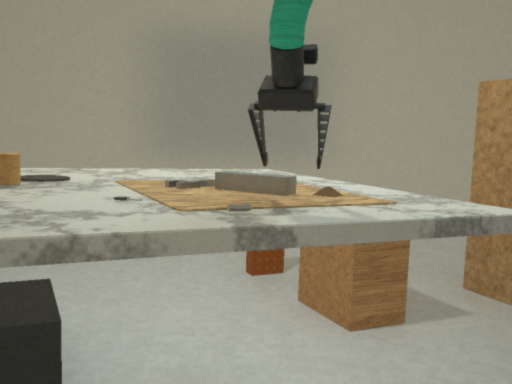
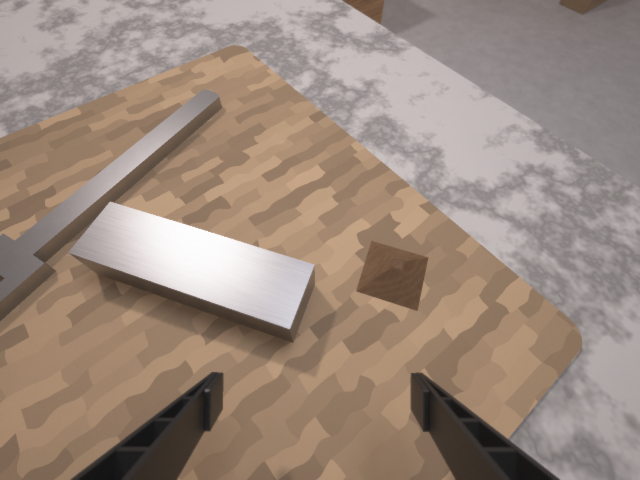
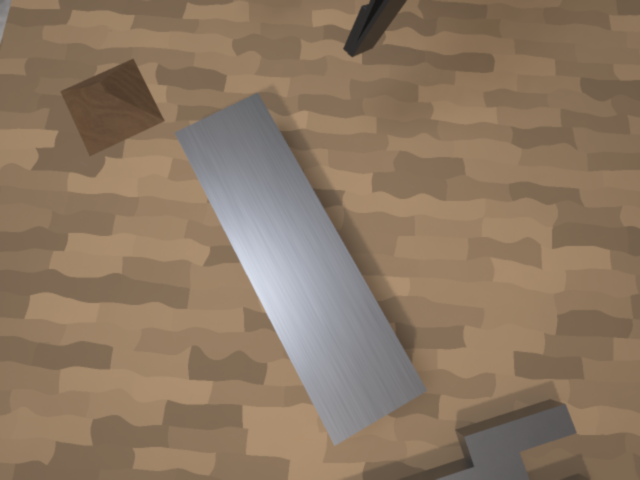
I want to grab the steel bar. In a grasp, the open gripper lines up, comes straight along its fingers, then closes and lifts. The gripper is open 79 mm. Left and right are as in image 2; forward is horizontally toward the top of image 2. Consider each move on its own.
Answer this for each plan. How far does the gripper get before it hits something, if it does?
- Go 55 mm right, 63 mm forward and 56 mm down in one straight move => About 46 mm
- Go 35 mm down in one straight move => All the way
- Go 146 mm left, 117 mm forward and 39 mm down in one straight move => About 90 mm
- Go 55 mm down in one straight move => About 49 mm
